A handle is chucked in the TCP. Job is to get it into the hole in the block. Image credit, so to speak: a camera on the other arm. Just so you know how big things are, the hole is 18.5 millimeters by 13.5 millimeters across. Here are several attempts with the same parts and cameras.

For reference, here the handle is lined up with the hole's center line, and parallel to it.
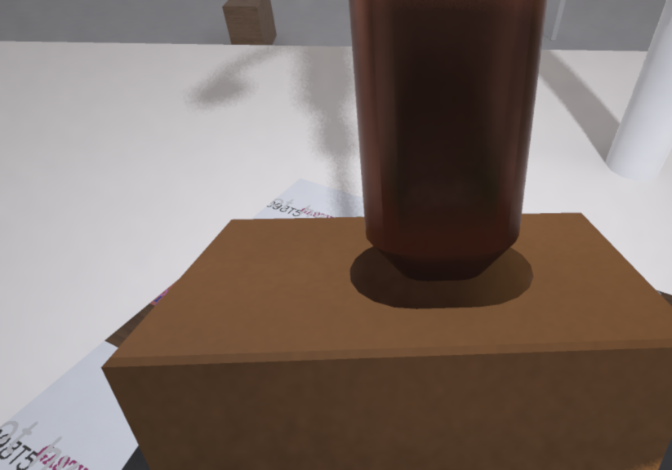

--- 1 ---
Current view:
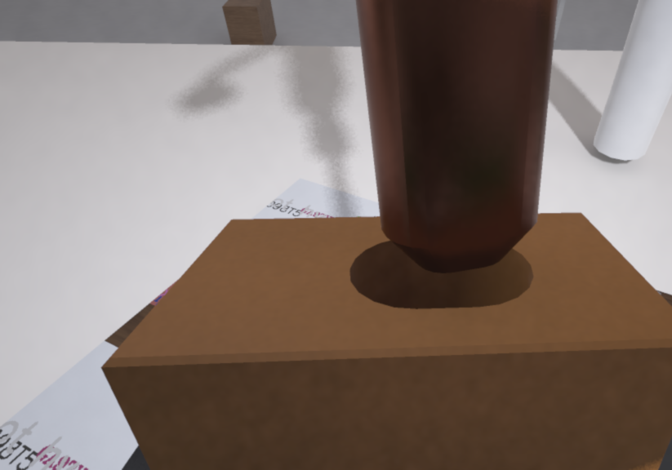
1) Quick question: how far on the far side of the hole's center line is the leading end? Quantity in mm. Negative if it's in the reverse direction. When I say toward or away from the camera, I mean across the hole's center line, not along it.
-0.2

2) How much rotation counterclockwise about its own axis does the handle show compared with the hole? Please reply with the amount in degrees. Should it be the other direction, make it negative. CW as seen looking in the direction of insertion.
+9

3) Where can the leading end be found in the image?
(459, 254)

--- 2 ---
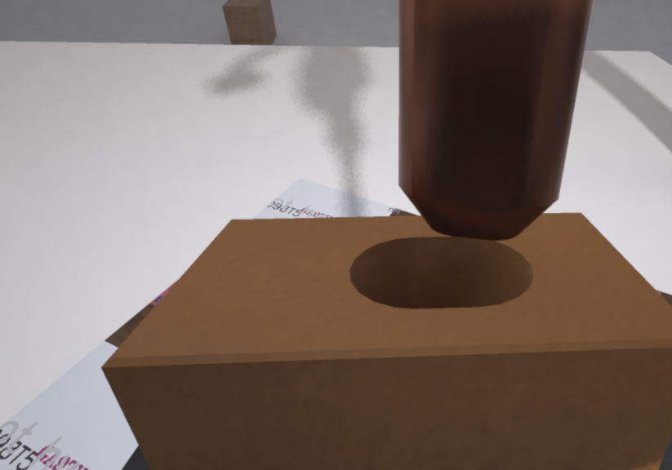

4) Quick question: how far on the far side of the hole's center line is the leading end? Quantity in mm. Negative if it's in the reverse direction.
+0.6

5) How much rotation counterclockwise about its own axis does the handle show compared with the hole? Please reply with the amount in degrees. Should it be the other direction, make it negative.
-14

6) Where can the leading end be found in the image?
(474, 226)

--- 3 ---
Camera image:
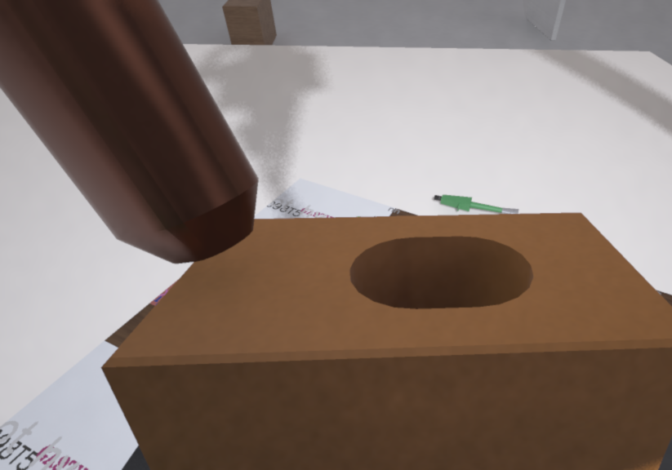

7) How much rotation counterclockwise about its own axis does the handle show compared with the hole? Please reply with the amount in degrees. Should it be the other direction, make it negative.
-28

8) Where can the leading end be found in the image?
(213, 244)
